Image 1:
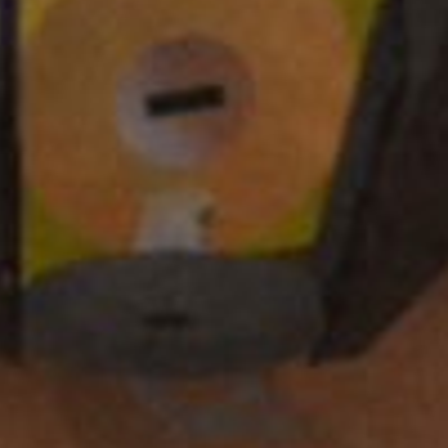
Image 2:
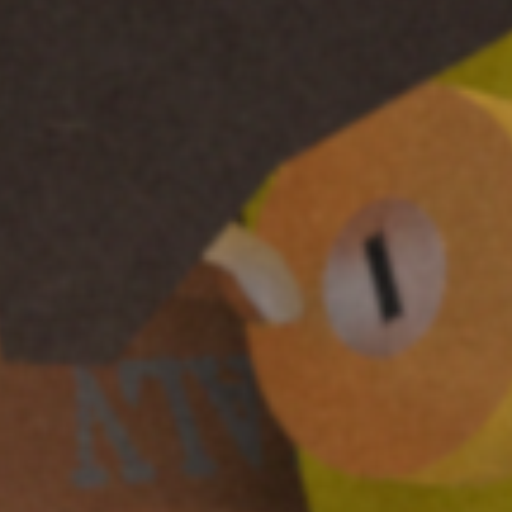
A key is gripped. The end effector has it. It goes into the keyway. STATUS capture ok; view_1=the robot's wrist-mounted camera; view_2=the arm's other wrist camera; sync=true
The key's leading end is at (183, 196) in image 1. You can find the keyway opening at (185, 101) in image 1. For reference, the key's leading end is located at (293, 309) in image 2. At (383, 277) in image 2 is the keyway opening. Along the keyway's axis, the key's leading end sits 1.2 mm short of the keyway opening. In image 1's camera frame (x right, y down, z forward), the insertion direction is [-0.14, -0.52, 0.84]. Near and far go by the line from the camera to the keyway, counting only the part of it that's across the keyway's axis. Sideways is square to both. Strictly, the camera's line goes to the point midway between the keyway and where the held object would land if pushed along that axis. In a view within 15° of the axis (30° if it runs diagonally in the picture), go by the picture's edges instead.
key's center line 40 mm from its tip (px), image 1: (168, 337)
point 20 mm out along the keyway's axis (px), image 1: (236, 198)
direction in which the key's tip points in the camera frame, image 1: [0.11, -0.35, 0.93]
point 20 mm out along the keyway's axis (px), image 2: (193, 245)
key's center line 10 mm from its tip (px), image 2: (219, 260)
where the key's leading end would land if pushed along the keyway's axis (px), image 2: (304, 311)
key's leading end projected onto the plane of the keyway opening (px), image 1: (181, 190)
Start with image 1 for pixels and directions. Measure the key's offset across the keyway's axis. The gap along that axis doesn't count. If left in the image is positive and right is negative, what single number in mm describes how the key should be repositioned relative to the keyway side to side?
-4.0 mm
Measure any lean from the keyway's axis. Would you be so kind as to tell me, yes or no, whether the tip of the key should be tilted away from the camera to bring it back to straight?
No
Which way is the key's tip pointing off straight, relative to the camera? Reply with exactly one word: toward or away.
away
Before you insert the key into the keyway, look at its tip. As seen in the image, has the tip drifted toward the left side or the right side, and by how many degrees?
The right side, 8 degrees
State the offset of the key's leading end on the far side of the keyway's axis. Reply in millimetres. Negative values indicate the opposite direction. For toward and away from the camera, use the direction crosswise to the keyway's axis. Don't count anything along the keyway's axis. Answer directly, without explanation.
8.0
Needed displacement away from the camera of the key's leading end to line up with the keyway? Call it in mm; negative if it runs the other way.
-8.0
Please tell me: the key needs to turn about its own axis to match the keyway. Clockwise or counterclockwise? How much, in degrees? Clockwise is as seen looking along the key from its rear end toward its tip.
counterclockwise, 6°
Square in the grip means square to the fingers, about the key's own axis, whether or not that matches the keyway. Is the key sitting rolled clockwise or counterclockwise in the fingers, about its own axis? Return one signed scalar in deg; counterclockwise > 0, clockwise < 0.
1
